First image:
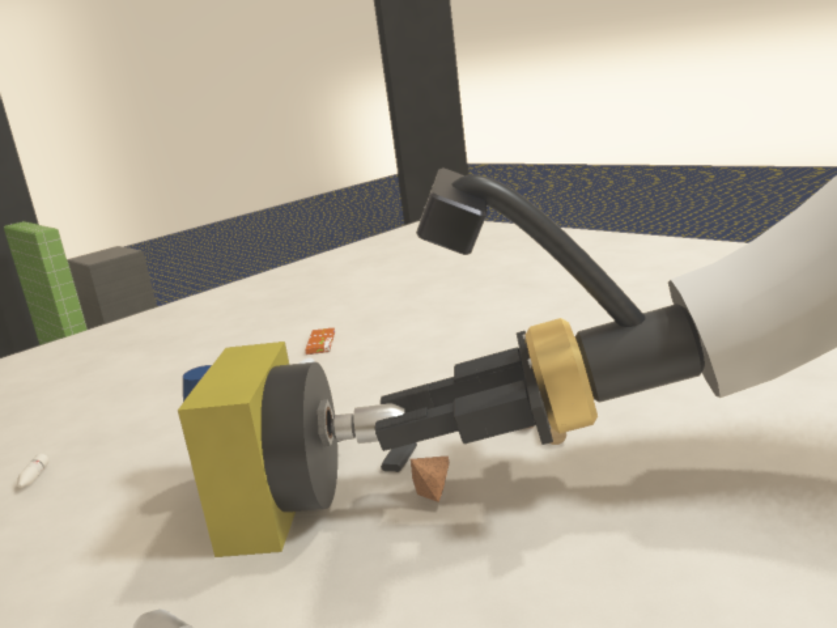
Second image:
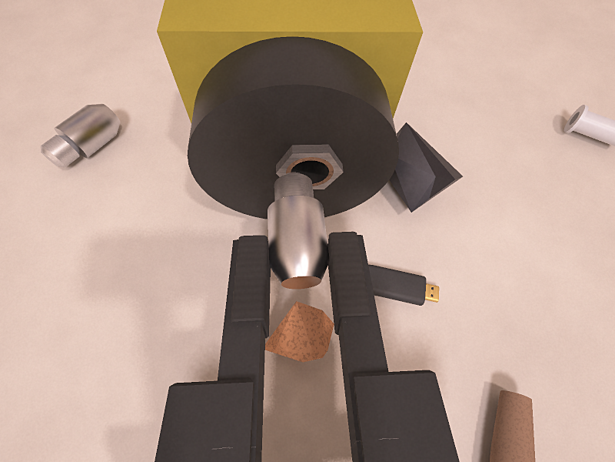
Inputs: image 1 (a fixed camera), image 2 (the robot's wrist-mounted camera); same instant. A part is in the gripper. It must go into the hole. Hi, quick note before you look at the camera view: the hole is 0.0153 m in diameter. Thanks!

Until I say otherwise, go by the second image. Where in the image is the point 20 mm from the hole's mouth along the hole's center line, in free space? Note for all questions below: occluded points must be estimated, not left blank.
(312, 216)
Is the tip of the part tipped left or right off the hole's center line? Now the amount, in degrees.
left, 2°
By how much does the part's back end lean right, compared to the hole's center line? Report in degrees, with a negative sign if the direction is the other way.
2
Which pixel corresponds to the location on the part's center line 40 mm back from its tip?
(300, 276)
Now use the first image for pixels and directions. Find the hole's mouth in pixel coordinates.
(329, 422)
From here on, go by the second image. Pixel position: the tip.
(292, 180)
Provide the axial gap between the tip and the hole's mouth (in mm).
3.2 mm
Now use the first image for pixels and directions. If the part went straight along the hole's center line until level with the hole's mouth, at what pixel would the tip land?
(327, 428)
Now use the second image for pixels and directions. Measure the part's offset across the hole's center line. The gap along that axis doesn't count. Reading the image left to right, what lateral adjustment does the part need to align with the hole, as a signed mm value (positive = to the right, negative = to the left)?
+6.9 mm
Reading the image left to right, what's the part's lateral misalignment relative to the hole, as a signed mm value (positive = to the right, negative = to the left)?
-6.9 mm
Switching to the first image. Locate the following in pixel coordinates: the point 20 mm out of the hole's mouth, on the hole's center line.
(363, 419)
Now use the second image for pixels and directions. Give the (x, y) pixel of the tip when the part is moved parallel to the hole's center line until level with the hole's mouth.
(292, 173)
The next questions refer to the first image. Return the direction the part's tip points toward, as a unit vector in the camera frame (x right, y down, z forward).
[-0.99, 0.12, 0.05]
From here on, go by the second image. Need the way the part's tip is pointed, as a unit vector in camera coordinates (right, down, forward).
[-0.09, -0.89, 0.45]
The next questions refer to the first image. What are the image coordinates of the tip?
(333, 428)
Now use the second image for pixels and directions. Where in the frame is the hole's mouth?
(309, 172)
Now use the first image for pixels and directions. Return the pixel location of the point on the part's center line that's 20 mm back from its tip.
(367, 424)
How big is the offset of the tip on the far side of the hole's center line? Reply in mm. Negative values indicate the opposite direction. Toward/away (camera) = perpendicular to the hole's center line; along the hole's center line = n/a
-6.0
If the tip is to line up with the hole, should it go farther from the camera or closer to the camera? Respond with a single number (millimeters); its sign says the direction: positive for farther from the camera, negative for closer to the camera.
6.0
